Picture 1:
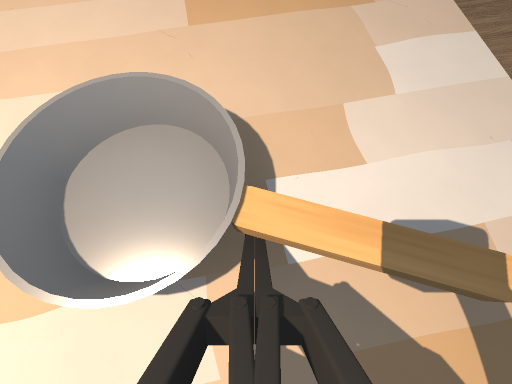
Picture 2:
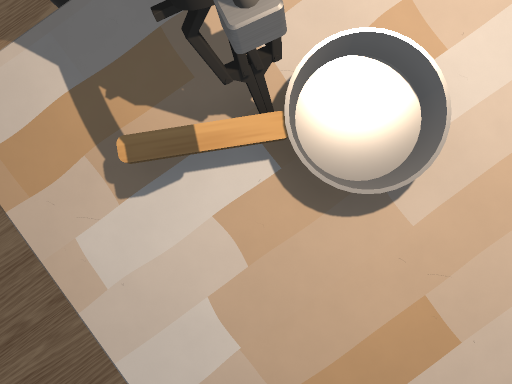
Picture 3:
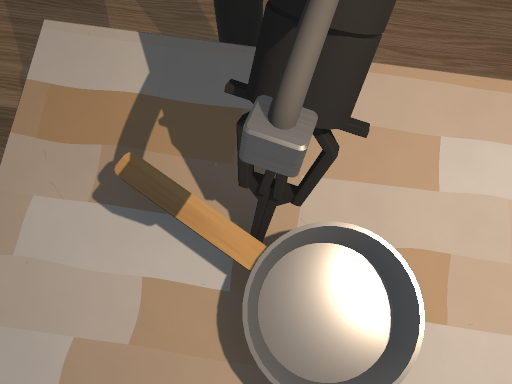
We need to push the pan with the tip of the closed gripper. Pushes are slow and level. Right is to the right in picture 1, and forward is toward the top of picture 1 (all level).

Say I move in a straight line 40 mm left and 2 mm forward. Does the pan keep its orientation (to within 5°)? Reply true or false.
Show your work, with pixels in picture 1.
The push goes from (254, 242) to (186, 239).
In picture 1, it goes mostly left.
The center of mass is at (157, 192).
The push's line passes below the center of mass.
Pushing left, below the center of mass, turns it clockwise.
Answer: false
